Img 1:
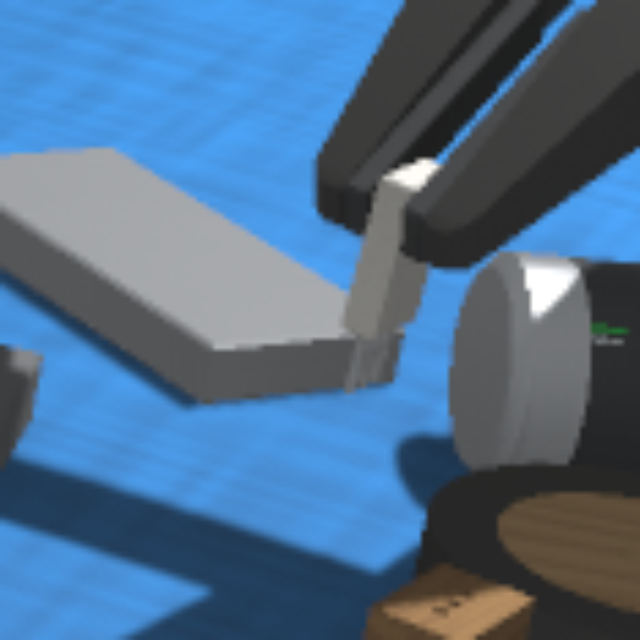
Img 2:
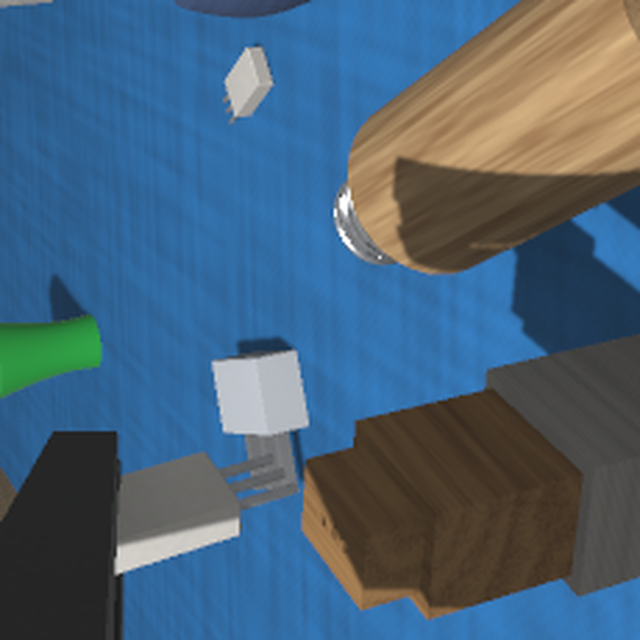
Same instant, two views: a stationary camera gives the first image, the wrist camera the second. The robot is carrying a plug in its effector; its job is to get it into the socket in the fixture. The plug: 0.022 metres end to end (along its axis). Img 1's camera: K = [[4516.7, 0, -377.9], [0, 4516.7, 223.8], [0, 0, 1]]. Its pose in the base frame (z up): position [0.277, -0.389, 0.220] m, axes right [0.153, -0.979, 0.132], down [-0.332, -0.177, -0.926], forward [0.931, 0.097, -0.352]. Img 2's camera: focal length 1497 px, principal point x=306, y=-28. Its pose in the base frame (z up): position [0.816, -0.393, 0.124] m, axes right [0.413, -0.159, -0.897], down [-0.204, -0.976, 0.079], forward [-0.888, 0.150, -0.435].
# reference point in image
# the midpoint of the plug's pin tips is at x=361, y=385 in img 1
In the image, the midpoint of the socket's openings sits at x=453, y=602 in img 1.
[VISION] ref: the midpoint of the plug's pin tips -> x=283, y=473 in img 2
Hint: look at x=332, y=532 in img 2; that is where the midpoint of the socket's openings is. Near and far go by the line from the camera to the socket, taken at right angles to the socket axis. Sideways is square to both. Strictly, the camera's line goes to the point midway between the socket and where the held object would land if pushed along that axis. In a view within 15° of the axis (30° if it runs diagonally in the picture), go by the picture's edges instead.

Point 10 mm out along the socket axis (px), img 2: x=249, y=555
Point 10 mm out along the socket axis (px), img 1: x=475, y=503
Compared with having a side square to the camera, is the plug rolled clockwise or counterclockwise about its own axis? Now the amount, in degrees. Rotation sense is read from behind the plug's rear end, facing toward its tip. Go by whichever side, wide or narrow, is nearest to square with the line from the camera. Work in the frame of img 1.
Can't tell exactly from this view: somewhere between 43° clockwise and 4° clockwise. I'd look again from closer, or from another side.
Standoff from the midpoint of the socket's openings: 12.2 mm
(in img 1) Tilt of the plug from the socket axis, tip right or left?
Left
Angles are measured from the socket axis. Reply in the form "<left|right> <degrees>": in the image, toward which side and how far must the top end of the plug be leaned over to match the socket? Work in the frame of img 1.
left 3
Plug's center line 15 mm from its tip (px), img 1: x=400, y=240
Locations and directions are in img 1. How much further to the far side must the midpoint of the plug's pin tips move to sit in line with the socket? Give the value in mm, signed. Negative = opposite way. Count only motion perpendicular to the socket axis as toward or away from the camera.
-17.2
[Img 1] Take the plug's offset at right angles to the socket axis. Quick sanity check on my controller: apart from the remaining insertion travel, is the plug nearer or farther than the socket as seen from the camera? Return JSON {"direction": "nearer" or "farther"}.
{"direction": "farther"}
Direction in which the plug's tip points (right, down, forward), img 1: [-0.18, 0.91, 0.38]
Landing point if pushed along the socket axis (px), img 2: x=392, y=445
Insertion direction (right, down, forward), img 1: [-0.13, 0.93, 0.35]
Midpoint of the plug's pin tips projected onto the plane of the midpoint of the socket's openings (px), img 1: x=336, y=502
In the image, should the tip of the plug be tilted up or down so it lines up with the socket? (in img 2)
down
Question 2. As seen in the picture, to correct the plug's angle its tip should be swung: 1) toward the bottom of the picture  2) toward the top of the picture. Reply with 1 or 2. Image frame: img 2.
1
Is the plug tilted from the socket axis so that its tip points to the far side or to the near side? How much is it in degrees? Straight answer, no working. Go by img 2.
2° to the near side
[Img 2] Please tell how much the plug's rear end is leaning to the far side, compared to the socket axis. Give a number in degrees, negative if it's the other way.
2
